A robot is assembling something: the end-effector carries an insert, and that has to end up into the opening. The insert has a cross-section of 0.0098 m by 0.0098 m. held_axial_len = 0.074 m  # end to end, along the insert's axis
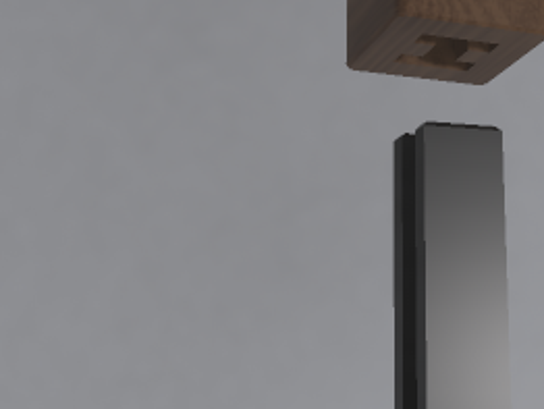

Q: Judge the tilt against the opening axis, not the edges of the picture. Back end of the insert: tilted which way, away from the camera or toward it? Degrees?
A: Away from the camera, 5°
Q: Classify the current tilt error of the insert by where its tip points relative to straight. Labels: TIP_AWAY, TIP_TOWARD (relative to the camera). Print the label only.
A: TIP_TOWARD
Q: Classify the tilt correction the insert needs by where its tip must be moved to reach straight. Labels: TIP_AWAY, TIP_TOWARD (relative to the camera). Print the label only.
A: TIP_AWAY
